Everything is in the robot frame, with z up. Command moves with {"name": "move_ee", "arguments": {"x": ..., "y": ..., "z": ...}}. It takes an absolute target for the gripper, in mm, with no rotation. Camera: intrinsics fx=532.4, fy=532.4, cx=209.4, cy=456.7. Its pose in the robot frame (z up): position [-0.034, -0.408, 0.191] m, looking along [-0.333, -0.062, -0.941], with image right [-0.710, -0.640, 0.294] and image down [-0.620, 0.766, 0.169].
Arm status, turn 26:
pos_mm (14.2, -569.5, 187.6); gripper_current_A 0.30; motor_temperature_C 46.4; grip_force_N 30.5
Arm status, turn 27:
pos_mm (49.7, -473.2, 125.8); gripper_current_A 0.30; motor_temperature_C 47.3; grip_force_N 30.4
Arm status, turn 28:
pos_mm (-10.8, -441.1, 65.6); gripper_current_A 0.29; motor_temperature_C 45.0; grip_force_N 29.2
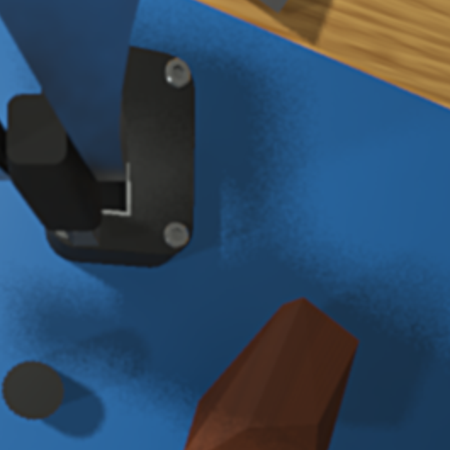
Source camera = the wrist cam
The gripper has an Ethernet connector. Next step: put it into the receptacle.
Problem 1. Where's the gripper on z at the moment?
65.6 mm
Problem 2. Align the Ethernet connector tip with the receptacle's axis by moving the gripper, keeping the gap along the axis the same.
{"name": "move_ee", "arguments": {"x": -9.2, "y": -455.4, "z": 65.6}}
